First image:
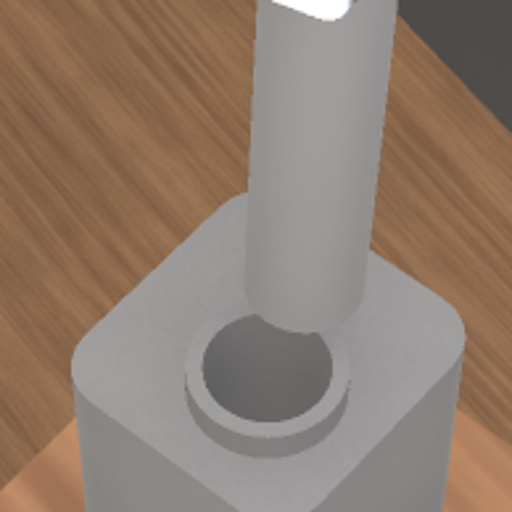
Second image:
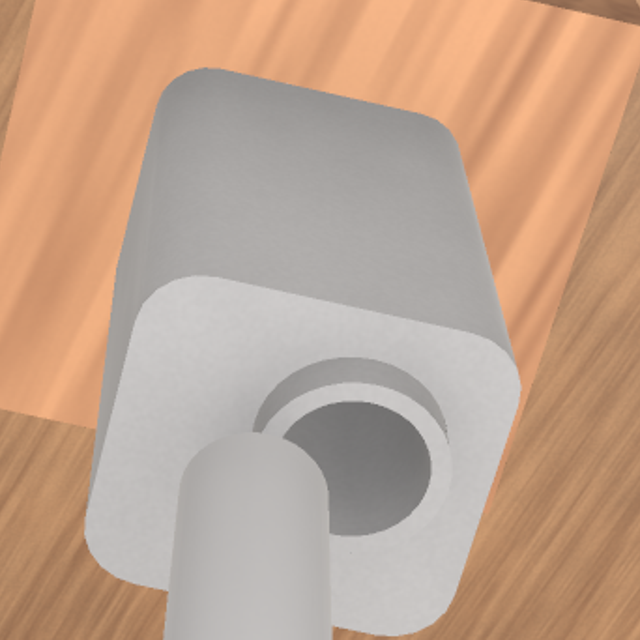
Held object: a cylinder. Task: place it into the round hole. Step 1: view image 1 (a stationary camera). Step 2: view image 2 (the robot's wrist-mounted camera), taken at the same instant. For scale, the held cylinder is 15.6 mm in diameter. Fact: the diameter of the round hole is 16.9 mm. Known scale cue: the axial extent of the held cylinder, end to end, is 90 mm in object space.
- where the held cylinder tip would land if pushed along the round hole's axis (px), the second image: [253, 468]
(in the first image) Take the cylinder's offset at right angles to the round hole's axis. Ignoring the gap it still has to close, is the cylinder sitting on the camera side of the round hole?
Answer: No
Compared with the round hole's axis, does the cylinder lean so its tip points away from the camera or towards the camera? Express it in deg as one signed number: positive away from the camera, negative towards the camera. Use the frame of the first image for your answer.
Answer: -1
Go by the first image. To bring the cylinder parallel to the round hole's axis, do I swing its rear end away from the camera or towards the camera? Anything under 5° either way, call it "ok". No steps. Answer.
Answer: ok
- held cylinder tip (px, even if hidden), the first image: [303, 292]
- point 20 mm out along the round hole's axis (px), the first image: [268, 277]
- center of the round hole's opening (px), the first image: [267, 367]
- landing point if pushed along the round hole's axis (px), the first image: [302, 307]
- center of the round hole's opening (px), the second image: [352, 469]
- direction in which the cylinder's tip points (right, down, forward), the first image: [-0.02, 0.53, 0.85]
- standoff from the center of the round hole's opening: 0.3 cm
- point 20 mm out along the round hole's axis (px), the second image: [364, 589]
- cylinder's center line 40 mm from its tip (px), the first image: [319, 90]
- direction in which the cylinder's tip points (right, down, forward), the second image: [0.06, -0.31, 0.95]
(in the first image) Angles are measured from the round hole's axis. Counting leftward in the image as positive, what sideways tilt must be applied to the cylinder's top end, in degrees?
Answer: 2°
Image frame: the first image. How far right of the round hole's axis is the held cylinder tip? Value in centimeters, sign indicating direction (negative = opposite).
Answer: 0.4
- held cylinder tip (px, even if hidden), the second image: [253, 486]
